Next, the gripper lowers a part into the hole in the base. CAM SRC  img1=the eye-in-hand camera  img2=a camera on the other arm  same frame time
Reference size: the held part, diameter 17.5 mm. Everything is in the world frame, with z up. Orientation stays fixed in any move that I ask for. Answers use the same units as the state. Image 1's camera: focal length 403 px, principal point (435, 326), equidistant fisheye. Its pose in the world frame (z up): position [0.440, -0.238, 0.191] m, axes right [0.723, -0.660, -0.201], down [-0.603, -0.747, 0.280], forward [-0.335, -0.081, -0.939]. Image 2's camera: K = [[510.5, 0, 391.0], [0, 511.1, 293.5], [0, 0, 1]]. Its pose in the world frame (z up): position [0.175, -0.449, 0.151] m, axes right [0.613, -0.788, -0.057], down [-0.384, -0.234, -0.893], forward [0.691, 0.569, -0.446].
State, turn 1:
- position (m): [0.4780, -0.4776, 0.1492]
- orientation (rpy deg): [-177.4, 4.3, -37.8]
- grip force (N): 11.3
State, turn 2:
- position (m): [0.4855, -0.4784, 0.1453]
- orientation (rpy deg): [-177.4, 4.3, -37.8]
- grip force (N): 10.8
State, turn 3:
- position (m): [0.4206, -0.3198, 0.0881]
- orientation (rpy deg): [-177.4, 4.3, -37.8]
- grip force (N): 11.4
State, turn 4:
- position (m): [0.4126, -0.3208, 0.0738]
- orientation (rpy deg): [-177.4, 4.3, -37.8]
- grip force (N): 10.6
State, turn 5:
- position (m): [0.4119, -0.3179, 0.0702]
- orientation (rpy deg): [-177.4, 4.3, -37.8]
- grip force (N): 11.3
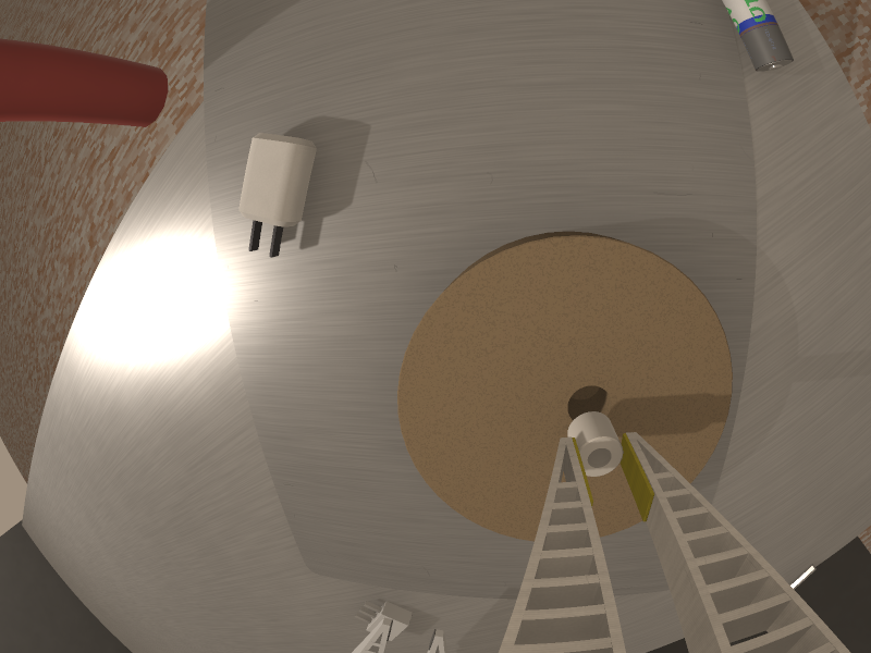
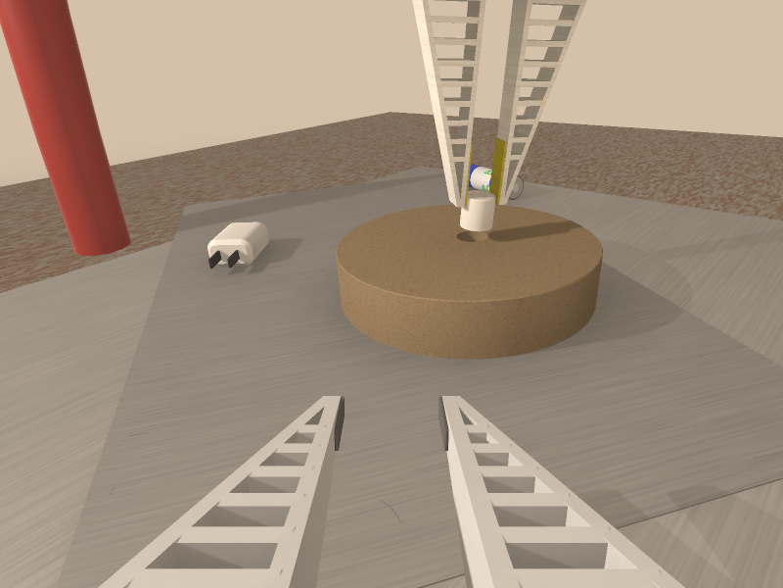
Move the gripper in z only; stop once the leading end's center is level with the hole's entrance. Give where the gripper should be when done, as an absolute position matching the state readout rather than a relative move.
[0.4119, -0.3179, 0.0618]

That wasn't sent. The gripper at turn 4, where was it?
[0.4126, -0.3208, 0.0738]

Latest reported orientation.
[-177.4, 4.3, -37.8]

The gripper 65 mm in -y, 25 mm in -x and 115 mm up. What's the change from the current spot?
[-0.0250, -0.0650, 0.1150]
